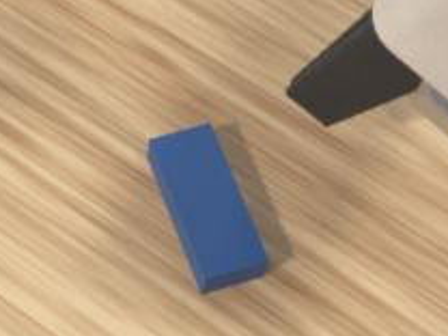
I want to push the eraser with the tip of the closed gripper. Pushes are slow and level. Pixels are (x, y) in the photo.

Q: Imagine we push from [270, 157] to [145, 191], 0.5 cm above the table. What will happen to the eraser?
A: It slides, and turns counterclockwise by about 50° (seen from above).
